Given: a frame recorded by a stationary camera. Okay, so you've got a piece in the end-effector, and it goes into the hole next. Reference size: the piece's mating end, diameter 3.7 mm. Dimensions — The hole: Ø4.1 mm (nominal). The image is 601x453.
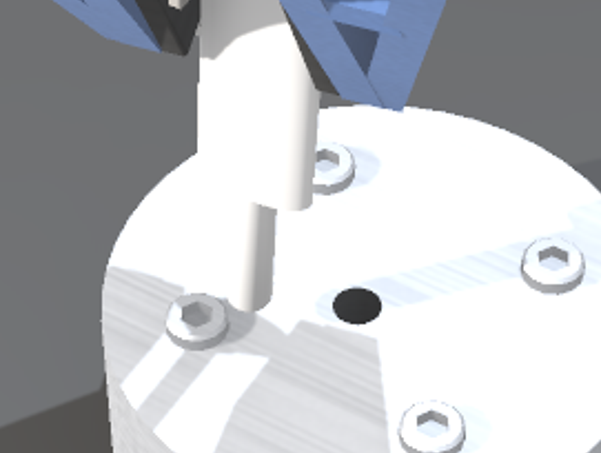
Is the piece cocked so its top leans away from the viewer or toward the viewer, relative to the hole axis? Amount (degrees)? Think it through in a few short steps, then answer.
If it were straight, the piece would be seen about 41° from end-on
It's seen about 40° from end-on
Its top leans 41 - 40 = 1° toward the viewer, so its bottom points away from the viewer
=> toward, 1°
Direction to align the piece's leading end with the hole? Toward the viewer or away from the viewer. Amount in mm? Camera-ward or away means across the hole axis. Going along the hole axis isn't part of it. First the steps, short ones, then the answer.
Bottom at [249, 295], hole at [357, 306]
Gap along the axis ≈ 4.2 mm
Pushed straight in, it lands at [250, 329]
Its miss has a component of 23.1 px toward the viewer
Scale that way ≈ 9.2 px/mm
Offset = 23.1 / 9.2 = 2.5 mm
=> away, 2.5 mm
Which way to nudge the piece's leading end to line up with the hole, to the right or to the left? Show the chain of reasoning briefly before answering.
Bottom at [249, 295], hole at [357, 306]
Gap along the axis ≈ 4.2 mm
Pushed straight in, it lands at [250, 329]
Its miss has a component of 107.0 px to the left
Scale that way ≈ 12.16 px/mm
Offset = 107.0 / 12.16 = 8.8 mm
=> right
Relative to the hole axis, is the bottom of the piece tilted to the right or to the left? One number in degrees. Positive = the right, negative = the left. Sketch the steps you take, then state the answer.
Bottom at [249, 295]
30 mm back along its center line: [261, 27]
If it were straight, that would be at [242, 21]
The difference has a component of 18.8 px to the right
At about 13.83 px/mm, that's 18.8 / 13.83 = 1.4 mm
Its top leans asin(1.4 / 30) = 3° that way, so its bottom points to the left
=> -3
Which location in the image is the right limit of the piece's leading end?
[272, 296]
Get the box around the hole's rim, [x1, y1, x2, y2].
[332, 287, 381, 324]
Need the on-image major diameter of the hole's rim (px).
49 px
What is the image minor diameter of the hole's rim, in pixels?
37 px
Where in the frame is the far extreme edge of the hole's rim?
[356, 287]
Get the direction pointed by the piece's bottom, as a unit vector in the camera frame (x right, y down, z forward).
[0.00, 0.65, 0.76]
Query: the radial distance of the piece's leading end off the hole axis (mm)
9.2 mm
